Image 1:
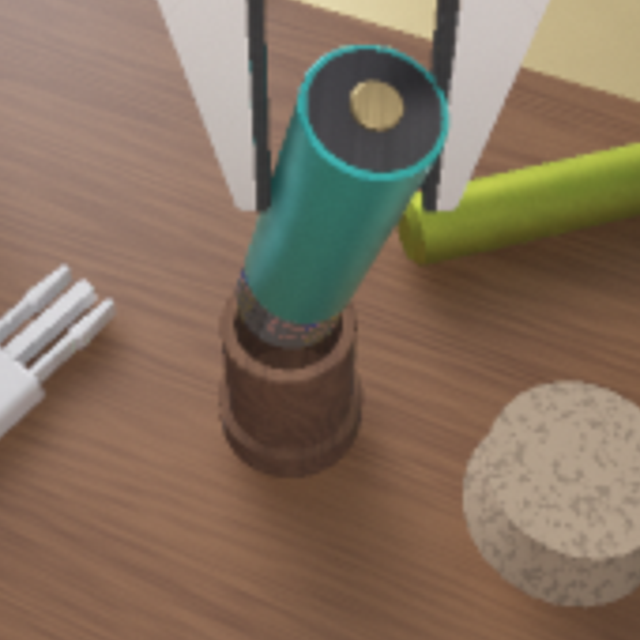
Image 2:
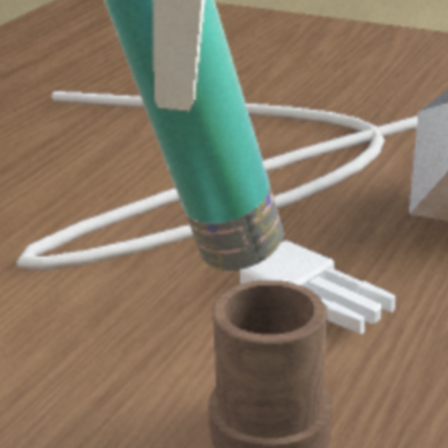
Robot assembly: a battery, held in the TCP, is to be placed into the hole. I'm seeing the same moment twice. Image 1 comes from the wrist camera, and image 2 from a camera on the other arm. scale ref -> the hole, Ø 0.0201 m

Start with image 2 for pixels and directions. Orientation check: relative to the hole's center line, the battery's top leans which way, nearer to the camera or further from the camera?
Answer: Nearer

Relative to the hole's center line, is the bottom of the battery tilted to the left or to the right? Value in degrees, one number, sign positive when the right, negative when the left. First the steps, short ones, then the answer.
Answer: Bottom at (242, 242)
30 mm back along its center line: (202, 126)
If it were straight, that would be at (239, 110)
The difference has a component of 36.1 px to the left
At about 5.14 px/mm, that's 36.1 / 5.14 = 7.0 mm
Its top leans asin(7.0 / 30) = 13° that way, so its bottom points to the right
Final answer: +13
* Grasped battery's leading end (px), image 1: (289, 296)
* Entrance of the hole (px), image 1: (288, 321)
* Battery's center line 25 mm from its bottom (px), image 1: (315, 239)
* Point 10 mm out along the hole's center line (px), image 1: (287, 291)
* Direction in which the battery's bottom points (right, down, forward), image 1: [-0.17, 0.43, 0.89]
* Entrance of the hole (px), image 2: (269, 308)
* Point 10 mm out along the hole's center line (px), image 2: (269, 270)
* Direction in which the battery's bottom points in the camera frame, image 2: [0.27, 0.72, 0.64]
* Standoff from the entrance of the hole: 17.1 mm
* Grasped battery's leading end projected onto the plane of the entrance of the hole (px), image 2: (243, 309)
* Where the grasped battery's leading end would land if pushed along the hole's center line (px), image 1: (291, 349)
